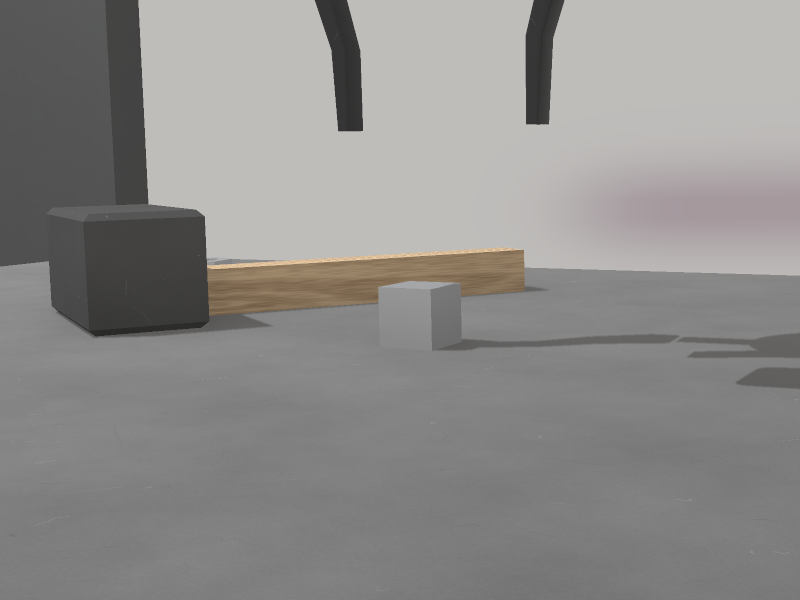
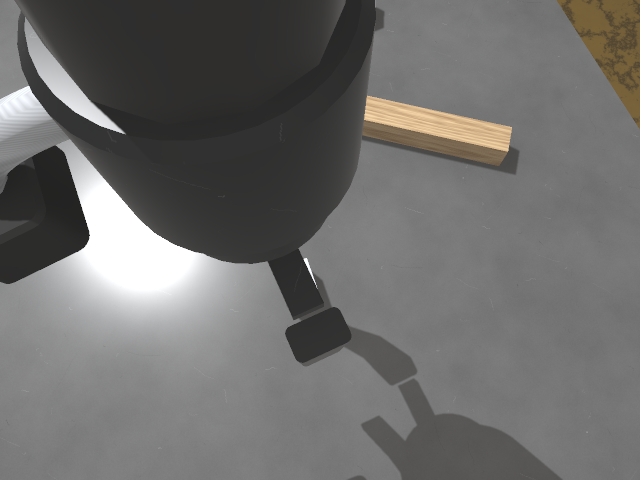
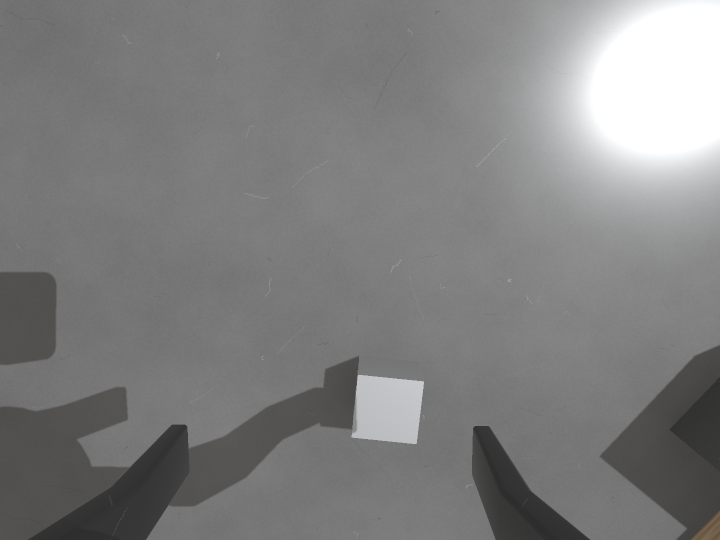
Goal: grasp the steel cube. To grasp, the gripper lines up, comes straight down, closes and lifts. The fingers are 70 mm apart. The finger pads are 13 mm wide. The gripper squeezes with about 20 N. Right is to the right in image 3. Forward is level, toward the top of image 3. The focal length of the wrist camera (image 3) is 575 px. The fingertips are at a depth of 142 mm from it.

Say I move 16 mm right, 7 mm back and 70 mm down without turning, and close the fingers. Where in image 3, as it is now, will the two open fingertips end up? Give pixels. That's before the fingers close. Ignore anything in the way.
(291, 383) and (481, 383)

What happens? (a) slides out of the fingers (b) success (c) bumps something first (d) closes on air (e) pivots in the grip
b

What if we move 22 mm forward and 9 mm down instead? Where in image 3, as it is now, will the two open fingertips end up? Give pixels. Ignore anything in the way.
(196, 353) and (468, 353)

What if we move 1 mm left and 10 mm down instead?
(195, 432) and (460, 434)

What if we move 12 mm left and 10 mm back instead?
(141, 486) and (421, 487)

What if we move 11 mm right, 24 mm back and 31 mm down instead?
(259, 480) and (489, 482)

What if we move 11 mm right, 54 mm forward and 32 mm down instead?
(255, 224) and (497, 224)
